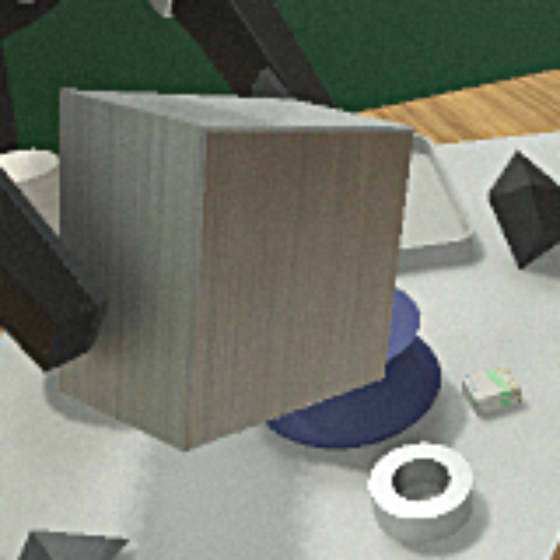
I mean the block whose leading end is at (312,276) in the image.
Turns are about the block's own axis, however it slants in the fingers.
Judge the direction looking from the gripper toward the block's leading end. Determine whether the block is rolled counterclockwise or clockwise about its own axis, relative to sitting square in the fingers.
Counterclockwise
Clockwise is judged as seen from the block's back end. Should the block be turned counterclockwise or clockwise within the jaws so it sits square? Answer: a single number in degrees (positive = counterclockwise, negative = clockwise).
-15
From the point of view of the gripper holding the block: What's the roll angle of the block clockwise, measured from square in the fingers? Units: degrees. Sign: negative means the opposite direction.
-15
